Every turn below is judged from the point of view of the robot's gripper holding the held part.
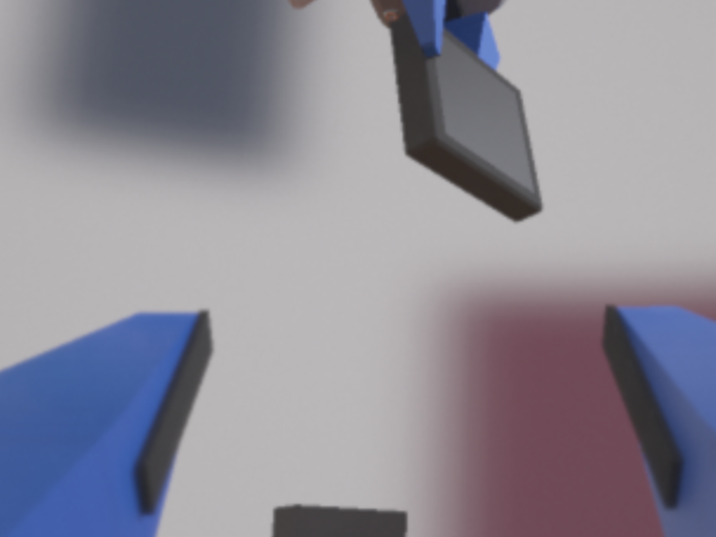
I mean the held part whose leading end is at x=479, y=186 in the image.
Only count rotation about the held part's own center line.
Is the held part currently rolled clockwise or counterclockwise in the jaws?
clockwise
